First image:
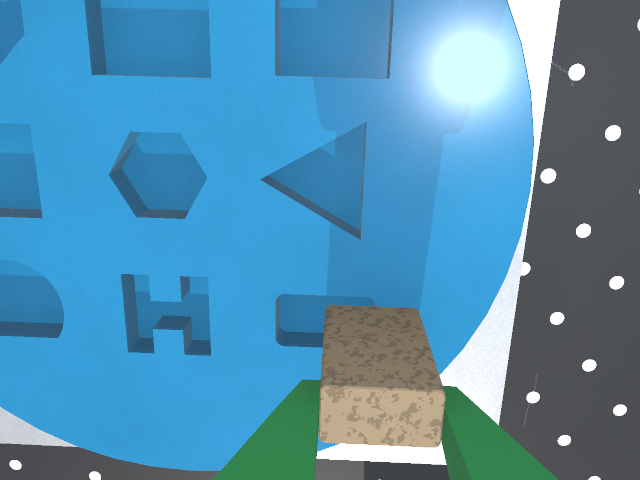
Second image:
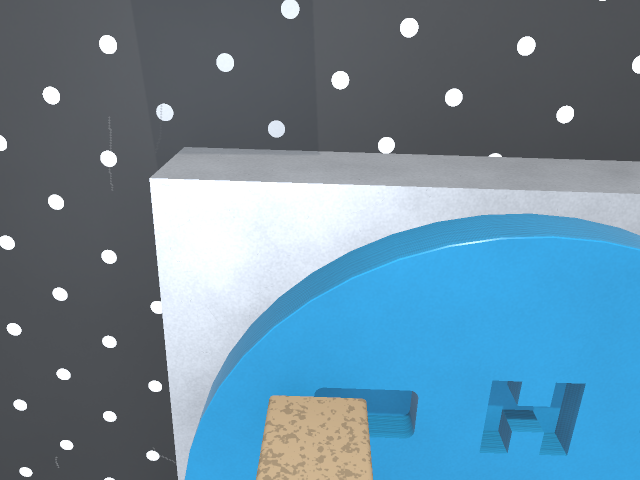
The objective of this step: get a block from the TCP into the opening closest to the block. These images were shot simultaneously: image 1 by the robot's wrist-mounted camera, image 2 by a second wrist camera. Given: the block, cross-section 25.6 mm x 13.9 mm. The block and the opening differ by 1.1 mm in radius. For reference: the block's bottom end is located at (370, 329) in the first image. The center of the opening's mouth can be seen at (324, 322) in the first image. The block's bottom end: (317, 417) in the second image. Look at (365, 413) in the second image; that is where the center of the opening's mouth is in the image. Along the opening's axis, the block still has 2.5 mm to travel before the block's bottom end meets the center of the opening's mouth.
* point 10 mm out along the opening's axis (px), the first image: (323, 338)
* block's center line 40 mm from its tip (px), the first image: (381, 417)
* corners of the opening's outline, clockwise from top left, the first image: (275, 293), (375, 297), (372, 349), (275, 345)
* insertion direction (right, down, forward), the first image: [0.04, -0.30, 0.95]
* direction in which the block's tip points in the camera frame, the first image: [0.04, -0.30, 0.95]
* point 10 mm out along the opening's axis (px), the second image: (367, 440)
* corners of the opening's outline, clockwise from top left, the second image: (314, 387), (419, 390), (413, 438), (313, 435)
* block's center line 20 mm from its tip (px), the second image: (315, 476)
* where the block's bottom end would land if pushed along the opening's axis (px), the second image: (317, 411)
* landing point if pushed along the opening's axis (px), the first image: (370, 324)
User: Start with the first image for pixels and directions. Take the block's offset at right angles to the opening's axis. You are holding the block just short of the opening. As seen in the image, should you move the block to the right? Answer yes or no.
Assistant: No
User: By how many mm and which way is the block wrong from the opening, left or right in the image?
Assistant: 12.9 mm right
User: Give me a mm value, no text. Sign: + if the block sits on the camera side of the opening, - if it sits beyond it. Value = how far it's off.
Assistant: -1.0
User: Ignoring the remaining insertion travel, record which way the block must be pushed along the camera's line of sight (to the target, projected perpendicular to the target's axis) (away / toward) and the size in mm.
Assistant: Toward, 1.0 mm
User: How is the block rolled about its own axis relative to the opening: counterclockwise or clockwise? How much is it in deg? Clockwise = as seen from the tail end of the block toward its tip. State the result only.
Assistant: 0 deg
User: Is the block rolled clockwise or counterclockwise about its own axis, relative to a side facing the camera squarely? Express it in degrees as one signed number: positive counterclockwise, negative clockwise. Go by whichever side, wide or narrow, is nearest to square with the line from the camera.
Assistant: -9
